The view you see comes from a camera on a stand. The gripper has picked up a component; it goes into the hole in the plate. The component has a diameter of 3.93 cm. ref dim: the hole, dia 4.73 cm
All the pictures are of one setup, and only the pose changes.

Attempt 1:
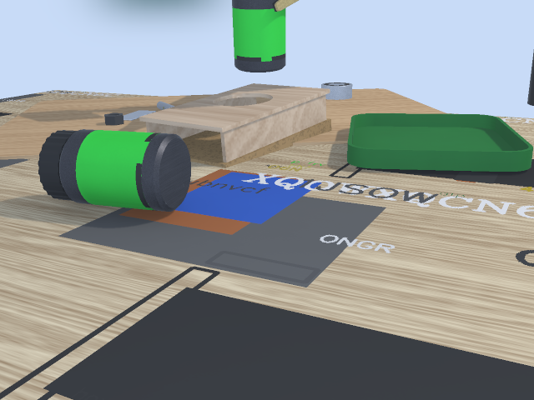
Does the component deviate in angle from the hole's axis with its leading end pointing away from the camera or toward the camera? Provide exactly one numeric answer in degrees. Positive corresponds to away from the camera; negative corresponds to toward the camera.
3.3
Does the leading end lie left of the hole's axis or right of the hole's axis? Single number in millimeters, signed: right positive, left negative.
15.4
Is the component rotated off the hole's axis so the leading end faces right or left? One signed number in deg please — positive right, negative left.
-2.3

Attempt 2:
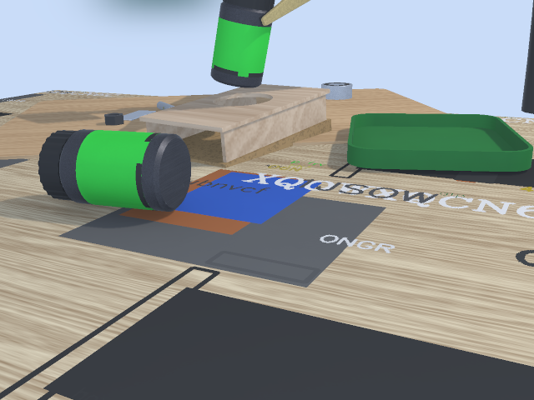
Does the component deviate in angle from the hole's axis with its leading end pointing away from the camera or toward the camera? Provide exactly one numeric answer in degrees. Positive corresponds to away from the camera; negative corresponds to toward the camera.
2.4
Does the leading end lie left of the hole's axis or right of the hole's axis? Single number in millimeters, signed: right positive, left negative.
-4.3
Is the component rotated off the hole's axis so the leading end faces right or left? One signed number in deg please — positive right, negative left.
-13.7

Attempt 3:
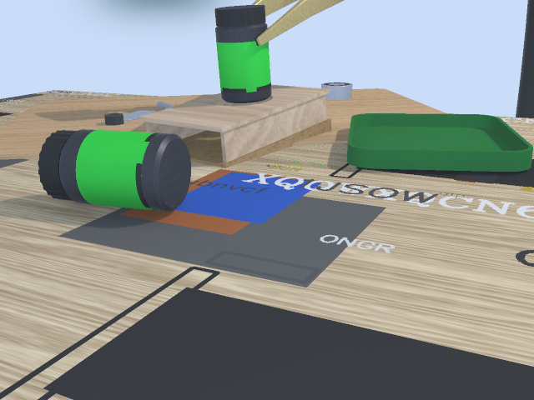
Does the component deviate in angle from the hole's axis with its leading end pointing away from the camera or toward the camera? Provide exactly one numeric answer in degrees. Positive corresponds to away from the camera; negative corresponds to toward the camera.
0.4
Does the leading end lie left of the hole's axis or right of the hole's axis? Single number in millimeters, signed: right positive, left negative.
3.2
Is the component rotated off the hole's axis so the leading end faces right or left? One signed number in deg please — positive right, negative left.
0.1

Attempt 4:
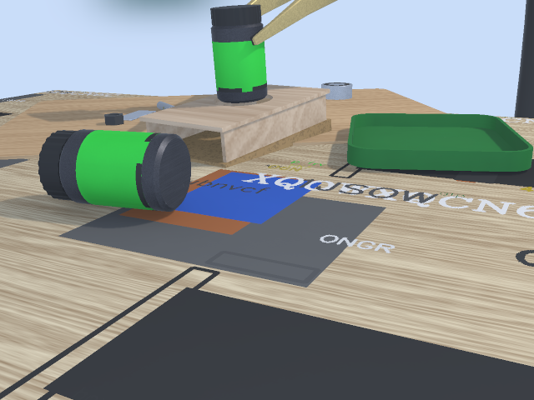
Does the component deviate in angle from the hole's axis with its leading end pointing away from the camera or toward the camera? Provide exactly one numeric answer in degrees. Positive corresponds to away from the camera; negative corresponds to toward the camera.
0.0
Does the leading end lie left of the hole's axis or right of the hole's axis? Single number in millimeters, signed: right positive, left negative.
0.0
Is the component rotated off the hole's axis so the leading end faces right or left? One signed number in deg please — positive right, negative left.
0.0

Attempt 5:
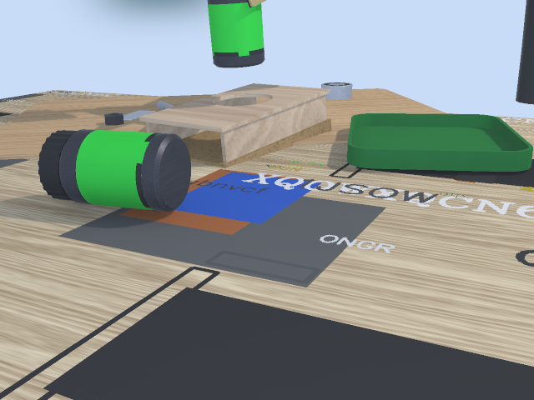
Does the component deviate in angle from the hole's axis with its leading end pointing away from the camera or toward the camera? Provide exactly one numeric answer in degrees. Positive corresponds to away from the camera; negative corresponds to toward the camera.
0.1
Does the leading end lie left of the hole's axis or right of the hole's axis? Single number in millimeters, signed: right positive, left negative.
-0.5
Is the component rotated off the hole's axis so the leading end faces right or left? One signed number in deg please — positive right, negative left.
0.1
